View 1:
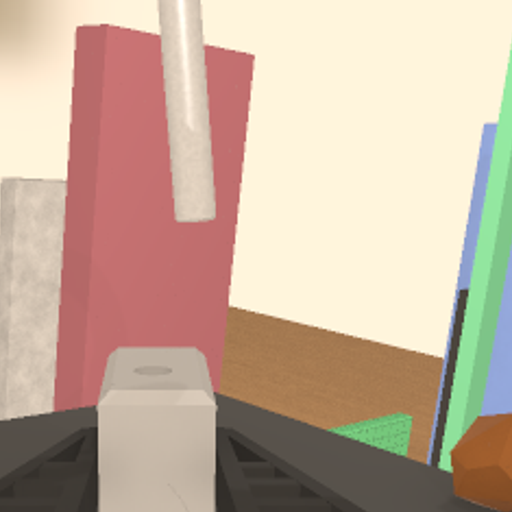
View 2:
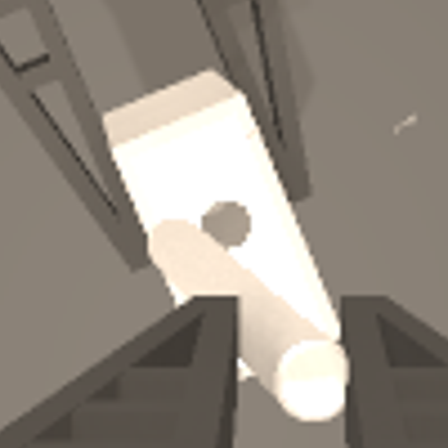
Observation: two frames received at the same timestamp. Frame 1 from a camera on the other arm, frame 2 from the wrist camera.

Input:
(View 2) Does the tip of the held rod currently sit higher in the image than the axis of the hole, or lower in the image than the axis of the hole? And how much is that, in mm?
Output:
Higher, 2 mm
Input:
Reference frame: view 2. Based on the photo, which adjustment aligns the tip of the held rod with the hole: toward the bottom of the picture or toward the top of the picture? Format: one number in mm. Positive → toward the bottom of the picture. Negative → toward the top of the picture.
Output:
2
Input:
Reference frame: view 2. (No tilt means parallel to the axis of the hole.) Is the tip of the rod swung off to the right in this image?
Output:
No.
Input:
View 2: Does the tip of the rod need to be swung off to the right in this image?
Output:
Yes.
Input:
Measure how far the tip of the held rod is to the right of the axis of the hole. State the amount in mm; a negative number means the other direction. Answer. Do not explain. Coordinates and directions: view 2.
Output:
-8
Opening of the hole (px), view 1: [152, 370]
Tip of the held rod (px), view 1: [196, 220]
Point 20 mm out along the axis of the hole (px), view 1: [152, 250]
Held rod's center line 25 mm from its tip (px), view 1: [183, 51]
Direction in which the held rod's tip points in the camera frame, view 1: [0.09, 0.97, 0.22]
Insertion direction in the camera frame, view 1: [0.00, 0.97, 0.25]
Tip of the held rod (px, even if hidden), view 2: [175, 243]
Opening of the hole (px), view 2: [226, 224]
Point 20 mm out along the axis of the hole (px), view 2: [241, 249]
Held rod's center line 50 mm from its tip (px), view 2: [263, 329]
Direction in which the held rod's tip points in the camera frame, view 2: [-0.20, -0.11, 0.97]
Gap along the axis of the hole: 25 mm
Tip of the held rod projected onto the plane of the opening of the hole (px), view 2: [163, 213]
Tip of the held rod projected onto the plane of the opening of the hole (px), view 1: [194, 377]
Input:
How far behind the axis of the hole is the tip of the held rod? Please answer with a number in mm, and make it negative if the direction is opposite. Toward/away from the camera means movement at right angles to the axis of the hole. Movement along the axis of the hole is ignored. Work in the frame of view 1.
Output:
-4
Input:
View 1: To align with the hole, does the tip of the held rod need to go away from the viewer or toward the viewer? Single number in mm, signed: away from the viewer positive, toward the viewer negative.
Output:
4
